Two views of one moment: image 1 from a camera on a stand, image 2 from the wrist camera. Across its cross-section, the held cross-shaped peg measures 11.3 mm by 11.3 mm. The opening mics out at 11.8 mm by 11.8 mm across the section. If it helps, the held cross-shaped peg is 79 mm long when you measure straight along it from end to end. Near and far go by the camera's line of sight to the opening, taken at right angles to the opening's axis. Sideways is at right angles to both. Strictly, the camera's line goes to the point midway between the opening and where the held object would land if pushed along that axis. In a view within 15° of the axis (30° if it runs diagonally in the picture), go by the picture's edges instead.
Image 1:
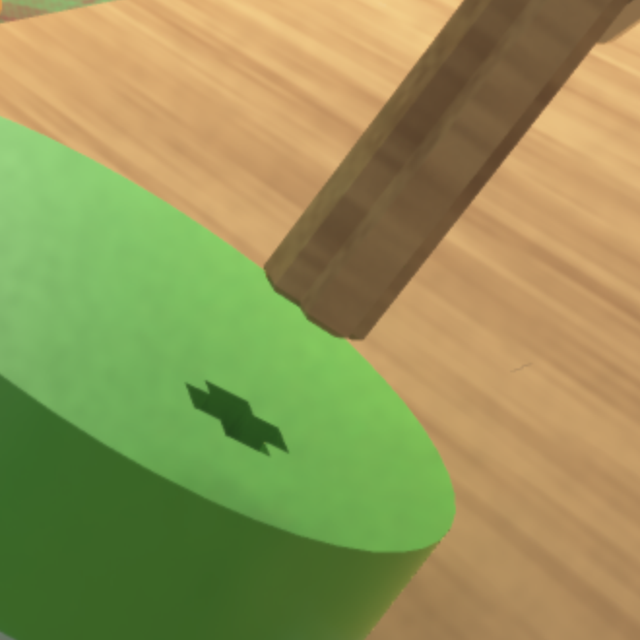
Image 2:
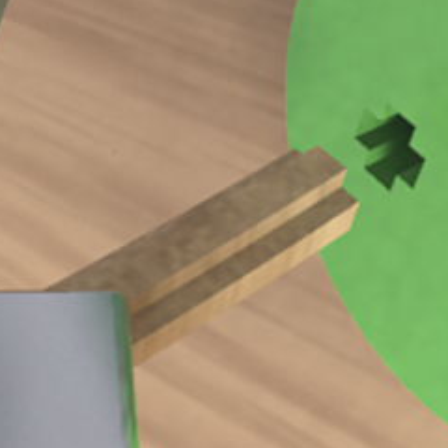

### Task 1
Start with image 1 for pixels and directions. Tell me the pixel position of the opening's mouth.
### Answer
x=237, y=417

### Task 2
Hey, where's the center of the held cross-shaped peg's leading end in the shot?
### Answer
x=308, y=309

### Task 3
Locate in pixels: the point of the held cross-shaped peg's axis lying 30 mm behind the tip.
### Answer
x=500, y=59

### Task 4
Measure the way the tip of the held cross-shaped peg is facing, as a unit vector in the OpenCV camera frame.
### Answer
[-0.57, 0.76, 0.32]

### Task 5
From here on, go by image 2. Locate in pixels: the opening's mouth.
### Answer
x=388, y=148

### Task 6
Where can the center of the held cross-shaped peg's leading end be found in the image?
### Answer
x=326, y=186

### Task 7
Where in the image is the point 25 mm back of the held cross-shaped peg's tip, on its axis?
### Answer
x=176, y=277

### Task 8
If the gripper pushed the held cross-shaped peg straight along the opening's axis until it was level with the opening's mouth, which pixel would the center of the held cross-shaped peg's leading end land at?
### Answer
x=393, y=152

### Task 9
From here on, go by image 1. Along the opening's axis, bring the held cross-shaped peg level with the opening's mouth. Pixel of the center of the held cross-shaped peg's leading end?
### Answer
x=235, y=413

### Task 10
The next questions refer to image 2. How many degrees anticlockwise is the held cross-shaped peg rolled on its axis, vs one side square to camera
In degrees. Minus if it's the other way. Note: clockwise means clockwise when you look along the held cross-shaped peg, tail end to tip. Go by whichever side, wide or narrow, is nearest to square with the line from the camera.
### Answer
28

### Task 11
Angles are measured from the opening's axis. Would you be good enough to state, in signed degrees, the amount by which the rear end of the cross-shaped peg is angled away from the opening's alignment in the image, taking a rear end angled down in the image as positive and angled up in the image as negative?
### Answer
+5°

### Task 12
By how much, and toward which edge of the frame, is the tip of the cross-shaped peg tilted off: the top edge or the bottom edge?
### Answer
5° toward the top edge

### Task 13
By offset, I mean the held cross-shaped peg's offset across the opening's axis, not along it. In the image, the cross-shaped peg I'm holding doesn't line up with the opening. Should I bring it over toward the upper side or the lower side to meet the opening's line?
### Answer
upper

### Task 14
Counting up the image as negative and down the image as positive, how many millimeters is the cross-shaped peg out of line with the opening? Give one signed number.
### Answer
+1 mm

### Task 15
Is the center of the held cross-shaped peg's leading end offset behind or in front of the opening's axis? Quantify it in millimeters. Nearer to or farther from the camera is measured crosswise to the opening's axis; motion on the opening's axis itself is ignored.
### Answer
0 mm

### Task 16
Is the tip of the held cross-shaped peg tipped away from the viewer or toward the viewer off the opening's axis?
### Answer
Toward

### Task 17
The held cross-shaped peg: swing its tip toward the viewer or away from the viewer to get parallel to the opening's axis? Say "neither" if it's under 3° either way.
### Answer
neither

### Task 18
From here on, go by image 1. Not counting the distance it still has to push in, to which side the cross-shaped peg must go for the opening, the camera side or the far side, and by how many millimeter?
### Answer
To the camera side, 1 mm.
